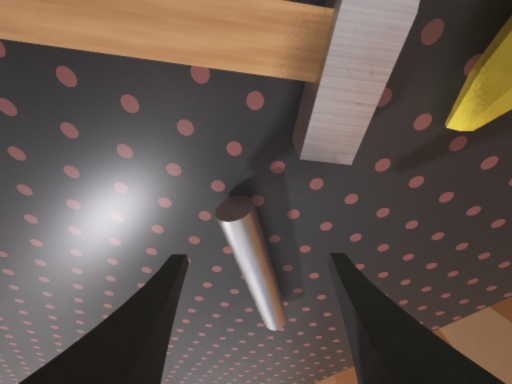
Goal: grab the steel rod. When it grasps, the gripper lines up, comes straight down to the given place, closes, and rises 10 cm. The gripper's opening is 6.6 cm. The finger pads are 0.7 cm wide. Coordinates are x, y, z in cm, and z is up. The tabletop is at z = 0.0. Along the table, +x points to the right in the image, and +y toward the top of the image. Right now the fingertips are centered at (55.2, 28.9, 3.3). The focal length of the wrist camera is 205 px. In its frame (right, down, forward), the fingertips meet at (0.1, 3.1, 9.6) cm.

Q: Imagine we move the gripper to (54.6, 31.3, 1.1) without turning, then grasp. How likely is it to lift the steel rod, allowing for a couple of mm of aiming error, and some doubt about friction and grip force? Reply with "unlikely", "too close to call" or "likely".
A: unlikely

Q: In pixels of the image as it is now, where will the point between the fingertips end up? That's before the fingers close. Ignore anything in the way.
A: (244, 190)
